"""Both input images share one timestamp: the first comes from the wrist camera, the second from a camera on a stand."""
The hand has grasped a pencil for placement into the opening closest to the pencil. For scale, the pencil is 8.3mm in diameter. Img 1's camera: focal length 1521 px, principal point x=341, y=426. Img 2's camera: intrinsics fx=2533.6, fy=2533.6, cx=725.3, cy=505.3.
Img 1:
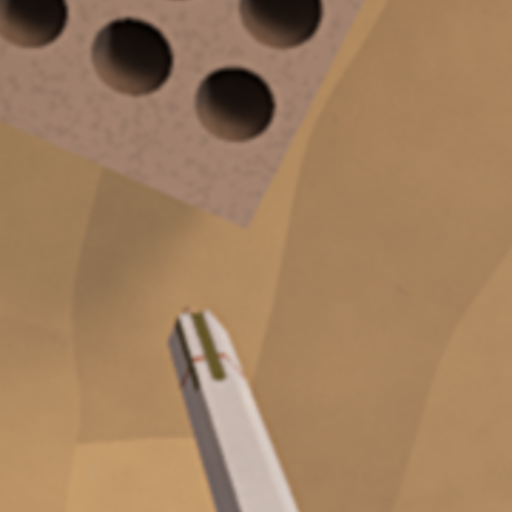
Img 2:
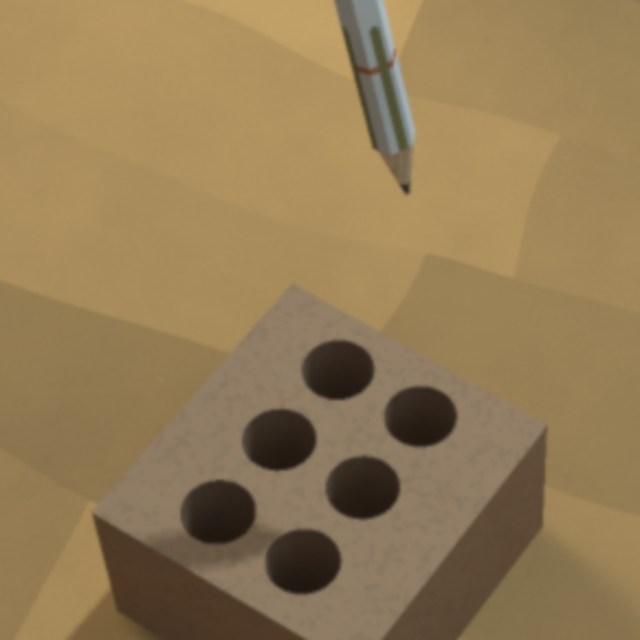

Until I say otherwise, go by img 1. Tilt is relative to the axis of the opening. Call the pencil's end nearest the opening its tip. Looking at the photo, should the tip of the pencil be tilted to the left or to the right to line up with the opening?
To the right.

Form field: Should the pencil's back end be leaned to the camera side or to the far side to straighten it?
The back end should be leaned 15° to the far side.

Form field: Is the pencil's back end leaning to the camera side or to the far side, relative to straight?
The back end leans 15° to the camera side.

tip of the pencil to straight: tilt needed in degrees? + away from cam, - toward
-15°
